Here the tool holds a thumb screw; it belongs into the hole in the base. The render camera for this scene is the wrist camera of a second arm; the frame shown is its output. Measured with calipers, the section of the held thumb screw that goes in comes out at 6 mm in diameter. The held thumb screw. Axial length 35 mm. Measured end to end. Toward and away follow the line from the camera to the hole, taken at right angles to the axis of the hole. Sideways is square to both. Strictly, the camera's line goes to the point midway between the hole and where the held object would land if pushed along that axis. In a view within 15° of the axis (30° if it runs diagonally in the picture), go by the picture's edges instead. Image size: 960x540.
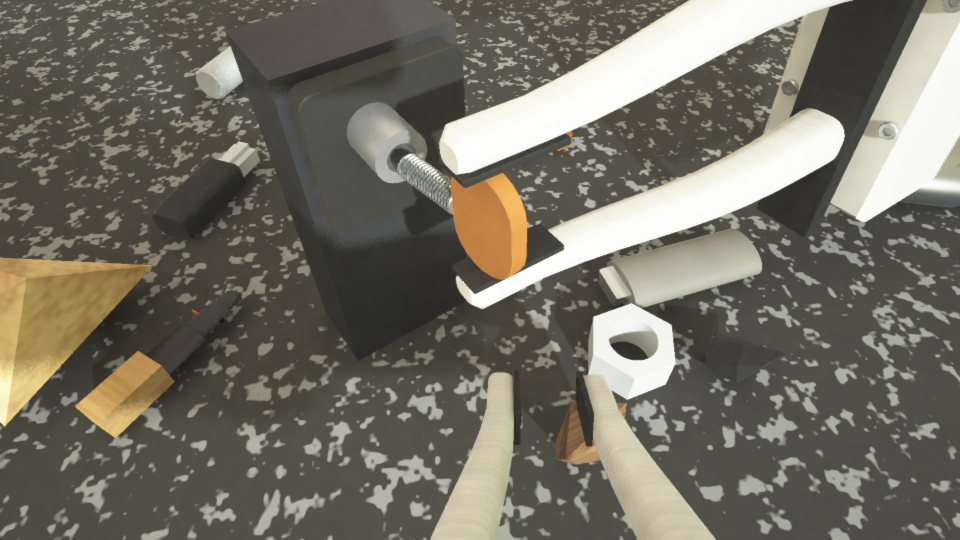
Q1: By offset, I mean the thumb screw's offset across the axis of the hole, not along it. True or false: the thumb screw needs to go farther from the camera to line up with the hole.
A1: False
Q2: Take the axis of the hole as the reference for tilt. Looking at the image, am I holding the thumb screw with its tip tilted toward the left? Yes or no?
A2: Yes
